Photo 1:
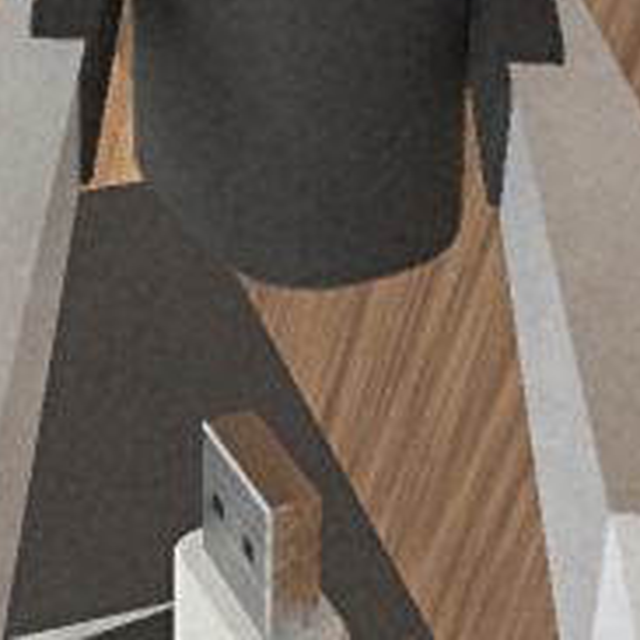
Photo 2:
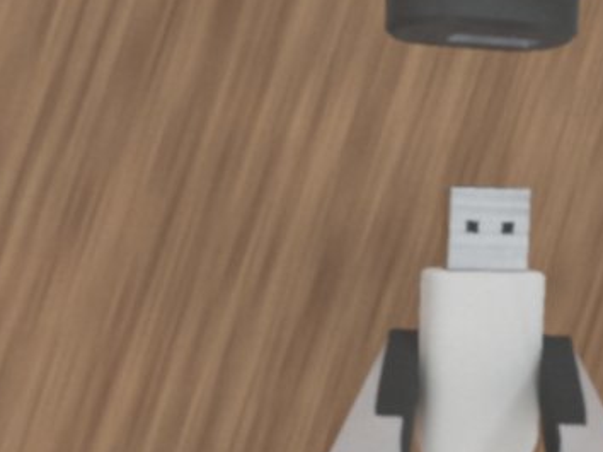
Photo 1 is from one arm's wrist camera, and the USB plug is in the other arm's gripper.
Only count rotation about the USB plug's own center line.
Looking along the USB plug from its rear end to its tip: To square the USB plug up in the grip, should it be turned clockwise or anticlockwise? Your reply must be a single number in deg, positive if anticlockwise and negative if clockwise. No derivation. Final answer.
17
